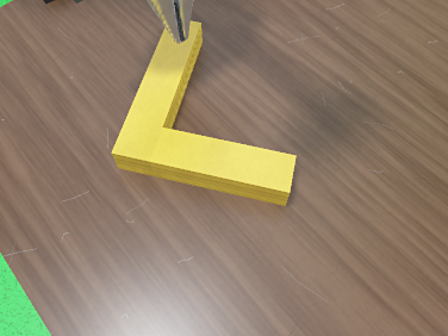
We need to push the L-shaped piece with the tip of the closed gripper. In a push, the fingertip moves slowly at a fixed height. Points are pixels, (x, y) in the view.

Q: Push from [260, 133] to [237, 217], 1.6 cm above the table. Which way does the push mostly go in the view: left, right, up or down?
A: down

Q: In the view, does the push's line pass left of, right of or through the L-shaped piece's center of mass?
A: Right of it

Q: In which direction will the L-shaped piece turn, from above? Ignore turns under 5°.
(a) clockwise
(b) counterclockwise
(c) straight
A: a
